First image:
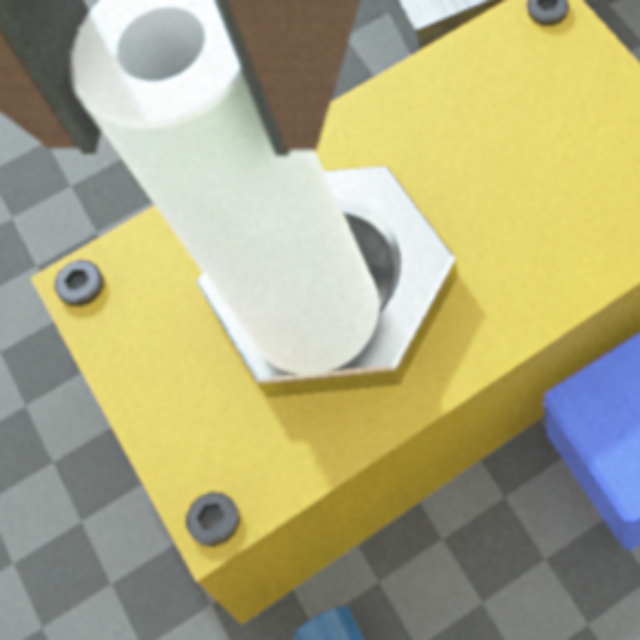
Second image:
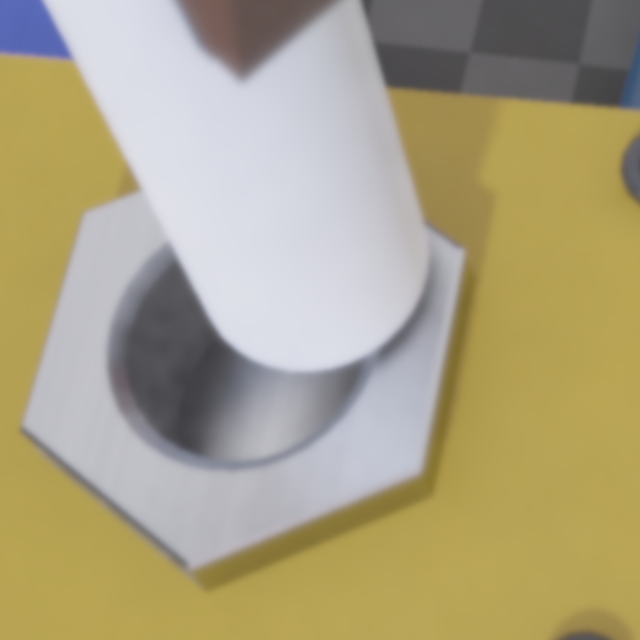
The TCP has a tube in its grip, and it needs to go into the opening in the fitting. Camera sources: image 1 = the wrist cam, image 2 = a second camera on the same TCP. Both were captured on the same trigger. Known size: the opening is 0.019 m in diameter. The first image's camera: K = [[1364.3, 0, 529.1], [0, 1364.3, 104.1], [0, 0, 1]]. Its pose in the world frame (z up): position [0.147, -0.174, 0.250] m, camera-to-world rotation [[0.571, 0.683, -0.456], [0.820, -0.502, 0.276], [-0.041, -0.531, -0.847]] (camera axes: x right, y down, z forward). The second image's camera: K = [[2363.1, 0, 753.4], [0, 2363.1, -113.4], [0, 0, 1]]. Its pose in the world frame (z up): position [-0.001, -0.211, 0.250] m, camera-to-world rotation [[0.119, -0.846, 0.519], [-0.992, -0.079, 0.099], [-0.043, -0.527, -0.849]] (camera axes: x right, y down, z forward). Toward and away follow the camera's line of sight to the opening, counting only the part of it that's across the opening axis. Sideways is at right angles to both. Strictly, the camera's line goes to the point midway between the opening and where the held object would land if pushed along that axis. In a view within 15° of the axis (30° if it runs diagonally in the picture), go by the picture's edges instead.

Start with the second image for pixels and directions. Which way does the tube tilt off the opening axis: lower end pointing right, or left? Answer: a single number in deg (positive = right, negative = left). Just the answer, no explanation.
-2
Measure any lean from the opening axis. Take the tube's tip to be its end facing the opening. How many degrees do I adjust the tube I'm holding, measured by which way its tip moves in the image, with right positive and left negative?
2°
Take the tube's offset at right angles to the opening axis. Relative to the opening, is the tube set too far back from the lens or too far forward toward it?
Too far back from the lens, 1.4 mm.
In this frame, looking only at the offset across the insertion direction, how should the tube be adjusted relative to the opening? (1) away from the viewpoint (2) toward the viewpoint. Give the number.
2
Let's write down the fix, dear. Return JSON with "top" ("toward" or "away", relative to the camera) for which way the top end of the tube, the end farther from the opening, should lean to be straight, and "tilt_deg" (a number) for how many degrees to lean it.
{"top": "away", "tilt_deg": 2}
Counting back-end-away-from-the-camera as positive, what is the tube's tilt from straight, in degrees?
-2 degrees
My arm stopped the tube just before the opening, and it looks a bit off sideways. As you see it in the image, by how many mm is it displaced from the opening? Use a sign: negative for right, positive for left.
-7.4 mm
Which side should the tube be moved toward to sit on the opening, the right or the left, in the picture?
left
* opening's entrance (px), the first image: (325, 268)
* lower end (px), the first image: (313, 311)
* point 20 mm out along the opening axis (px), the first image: (299, 200)
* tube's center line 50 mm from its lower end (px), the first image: (210, 130)
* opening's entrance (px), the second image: (244, 336)
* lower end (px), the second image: (314, 261)
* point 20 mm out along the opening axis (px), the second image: (179, 232)
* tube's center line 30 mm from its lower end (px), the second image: (245, 88)
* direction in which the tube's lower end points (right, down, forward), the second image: [0.00, 0.52, 0.85]
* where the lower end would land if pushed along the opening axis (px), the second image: (320, 272)
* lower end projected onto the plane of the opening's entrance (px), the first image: (316, 318)
